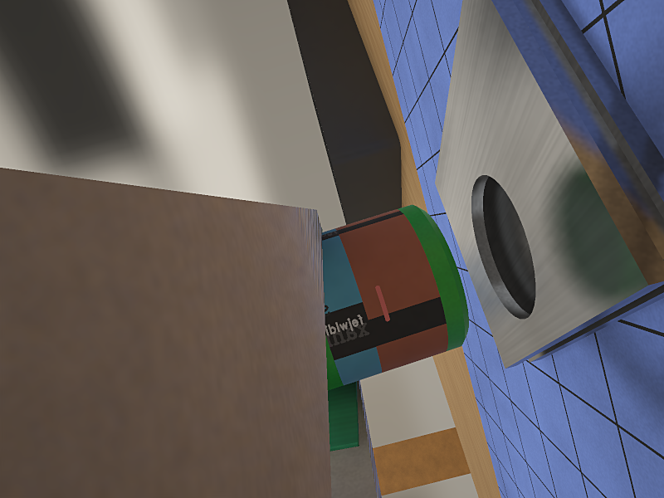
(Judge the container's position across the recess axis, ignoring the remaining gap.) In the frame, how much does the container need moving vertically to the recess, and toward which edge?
2.7 mm, toward the top edge
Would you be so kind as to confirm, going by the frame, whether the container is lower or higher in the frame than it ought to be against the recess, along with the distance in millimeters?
Lower, 2.7 mm
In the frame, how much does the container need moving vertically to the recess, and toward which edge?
2.7 mm, toward the top edge
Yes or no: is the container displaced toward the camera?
Yes
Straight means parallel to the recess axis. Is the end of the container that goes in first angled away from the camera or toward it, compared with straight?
away
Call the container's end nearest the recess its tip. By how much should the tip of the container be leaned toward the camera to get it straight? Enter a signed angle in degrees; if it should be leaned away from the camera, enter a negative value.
3.5°
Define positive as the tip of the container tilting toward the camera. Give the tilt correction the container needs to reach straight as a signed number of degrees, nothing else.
3.5
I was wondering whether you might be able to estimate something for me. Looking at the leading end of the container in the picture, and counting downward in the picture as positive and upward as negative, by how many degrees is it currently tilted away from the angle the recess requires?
-3.0°
